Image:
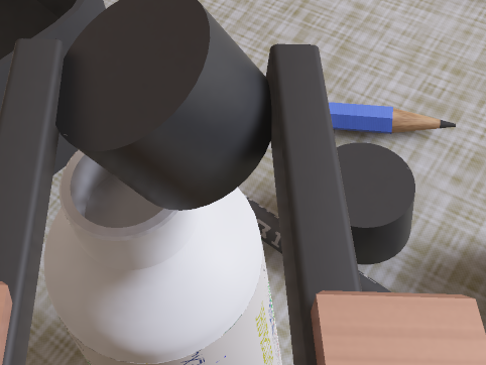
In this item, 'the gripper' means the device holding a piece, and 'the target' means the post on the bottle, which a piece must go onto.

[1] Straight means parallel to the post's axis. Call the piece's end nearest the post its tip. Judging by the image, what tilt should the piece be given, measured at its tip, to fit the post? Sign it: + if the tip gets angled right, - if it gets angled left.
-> -22.8°
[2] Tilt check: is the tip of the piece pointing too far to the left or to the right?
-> right
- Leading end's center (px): [199, 131]
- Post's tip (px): [124, 178]
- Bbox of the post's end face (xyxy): [61, 126, 188, 236]
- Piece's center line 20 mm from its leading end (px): [130, 68]
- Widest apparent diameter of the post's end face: 131 px
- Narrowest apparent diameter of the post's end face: 105 px
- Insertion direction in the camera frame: [0.19, 0.67, 0.72]
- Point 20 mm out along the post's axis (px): [97, 108]
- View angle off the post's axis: 36.3 degrees
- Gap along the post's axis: 10.3 mm
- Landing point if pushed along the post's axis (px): [207, 166]
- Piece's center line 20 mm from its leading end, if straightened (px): [180, 48]
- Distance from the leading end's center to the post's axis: 15.0 mm
